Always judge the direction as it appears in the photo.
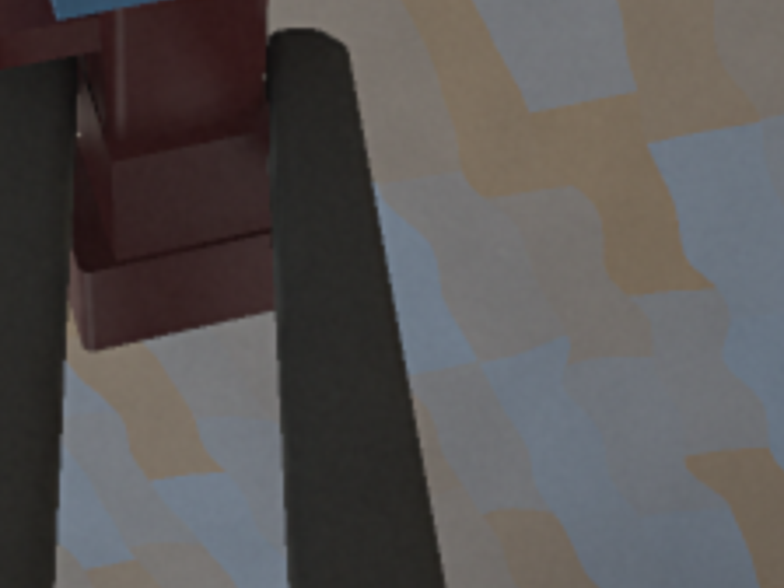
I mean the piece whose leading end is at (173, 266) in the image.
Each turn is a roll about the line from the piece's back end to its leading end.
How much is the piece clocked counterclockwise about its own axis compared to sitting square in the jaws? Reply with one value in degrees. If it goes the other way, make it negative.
15
